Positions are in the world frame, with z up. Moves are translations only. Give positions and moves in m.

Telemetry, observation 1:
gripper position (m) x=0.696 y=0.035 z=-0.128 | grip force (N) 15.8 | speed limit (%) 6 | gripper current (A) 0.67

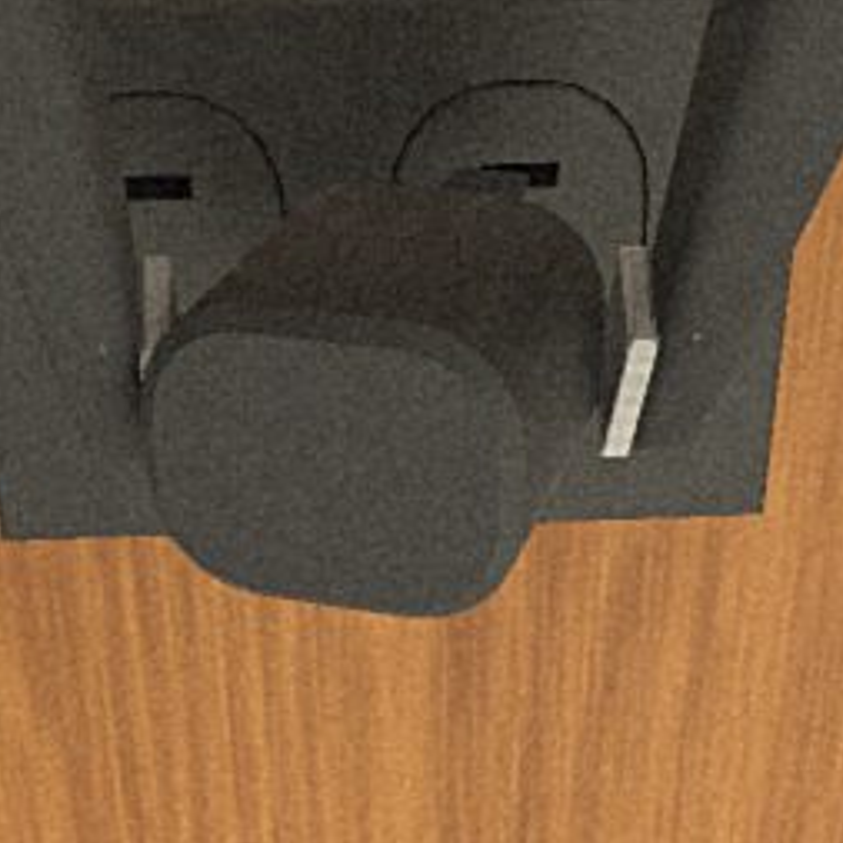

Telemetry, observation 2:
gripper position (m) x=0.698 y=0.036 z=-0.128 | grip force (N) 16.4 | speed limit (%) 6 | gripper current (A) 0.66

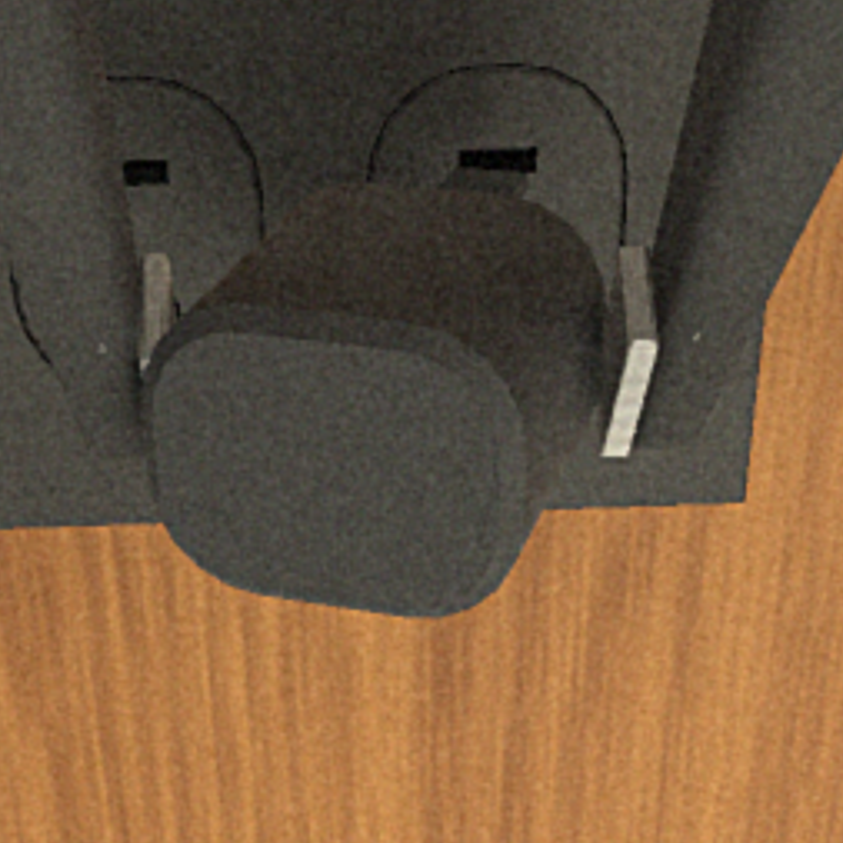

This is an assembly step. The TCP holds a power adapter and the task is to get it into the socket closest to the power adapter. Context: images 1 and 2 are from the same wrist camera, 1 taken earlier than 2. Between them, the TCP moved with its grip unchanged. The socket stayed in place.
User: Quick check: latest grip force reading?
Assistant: 16.4 N
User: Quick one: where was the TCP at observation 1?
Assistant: x=0.696 y=0.035 z=-0.128
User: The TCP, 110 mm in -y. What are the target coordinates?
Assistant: x=0.698 y=-0.074 z=-0.128
